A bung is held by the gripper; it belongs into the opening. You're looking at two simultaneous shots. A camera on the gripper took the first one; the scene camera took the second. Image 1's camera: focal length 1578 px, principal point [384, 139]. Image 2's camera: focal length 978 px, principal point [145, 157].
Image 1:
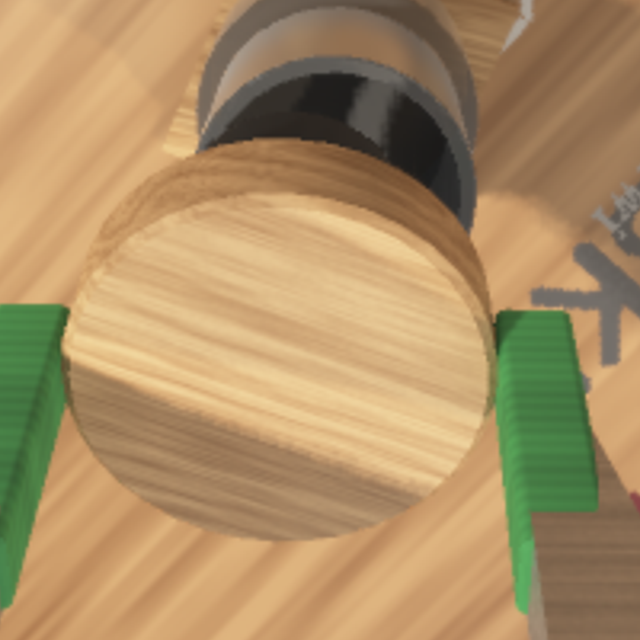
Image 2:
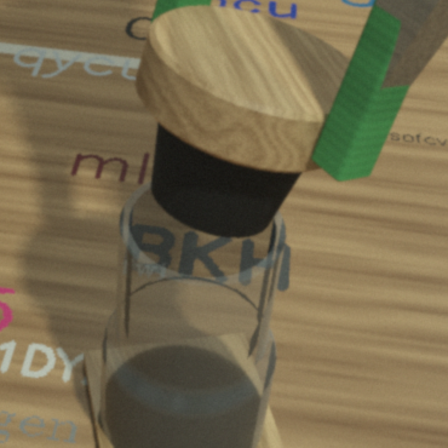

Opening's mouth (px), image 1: [333, 197]
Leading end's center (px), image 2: [211, 198]
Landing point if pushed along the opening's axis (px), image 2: [206, 239]
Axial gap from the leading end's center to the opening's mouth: 12 mm
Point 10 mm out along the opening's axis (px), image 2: [206, 189]
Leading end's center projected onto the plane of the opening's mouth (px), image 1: [297, 180]
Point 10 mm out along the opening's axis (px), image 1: [331, 221]
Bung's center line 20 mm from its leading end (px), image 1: [286, 304]
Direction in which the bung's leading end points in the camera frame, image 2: [-0.25, 0.83, 0.50]
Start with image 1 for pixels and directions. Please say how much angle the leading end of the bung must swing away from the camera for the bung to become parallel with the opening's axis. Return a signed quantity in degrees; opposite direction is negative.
14
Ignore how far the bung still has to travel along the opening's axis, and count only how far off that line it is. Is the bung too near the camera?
Yes
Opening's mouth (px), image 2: [202, 223]
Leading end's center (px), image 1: [294, 208]
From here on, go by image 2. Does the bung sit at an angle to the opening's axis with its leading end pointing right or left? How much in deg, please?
11° left
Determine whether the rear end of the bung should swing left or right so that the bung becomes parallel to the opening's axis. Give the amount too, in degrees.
11° left
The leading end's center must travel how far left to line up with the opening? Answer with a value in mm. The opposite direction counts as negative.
1
